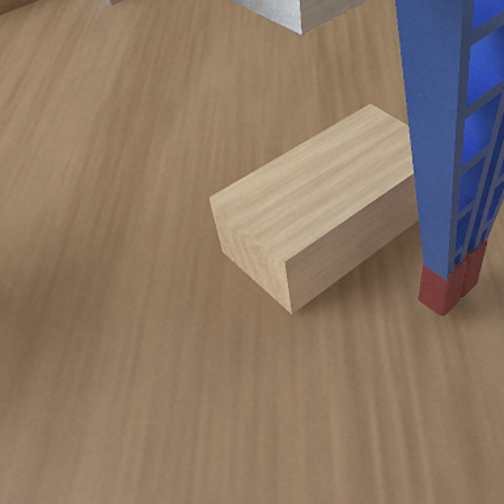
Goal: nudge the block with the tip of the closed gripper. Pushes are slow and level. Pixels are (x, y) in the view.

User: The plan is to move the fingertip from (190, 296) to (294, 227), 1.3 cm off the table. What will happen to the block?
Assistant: It slides along with almost no turn.
